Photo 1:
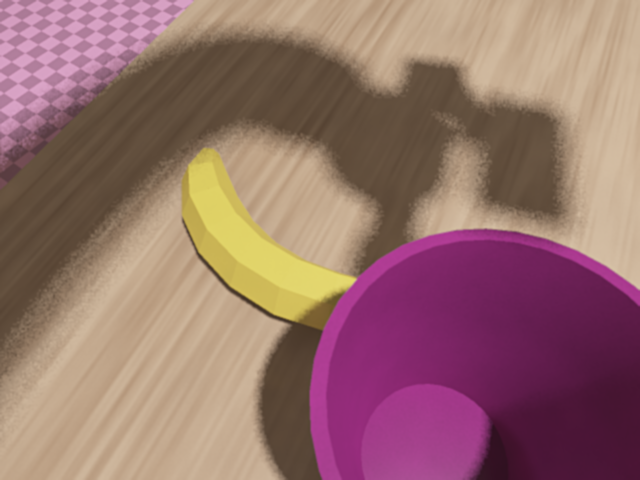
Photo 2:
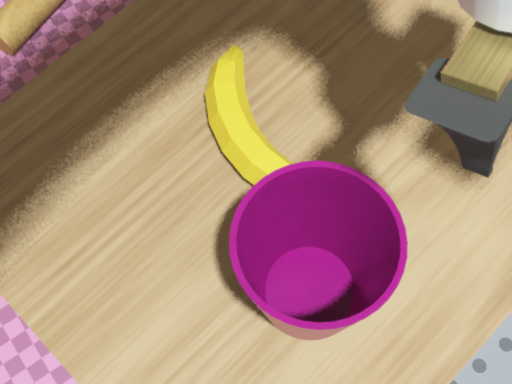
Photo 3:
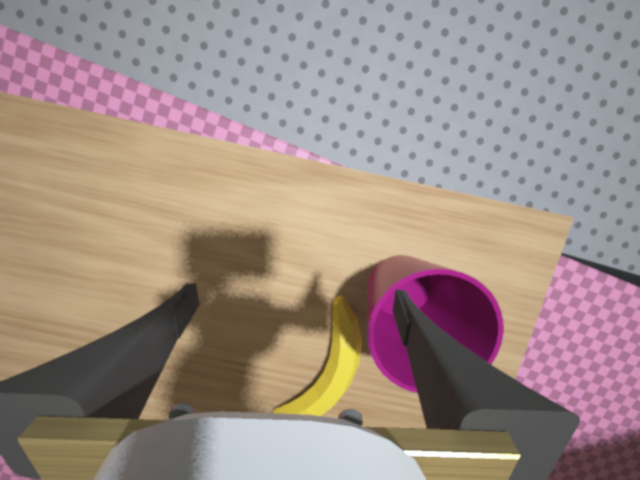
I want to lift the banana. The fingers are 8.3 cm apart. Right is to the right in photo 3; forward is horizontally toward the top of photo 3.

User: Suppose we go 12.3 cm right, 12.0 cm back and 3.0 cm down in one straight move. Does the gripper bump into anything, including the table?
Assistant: No.
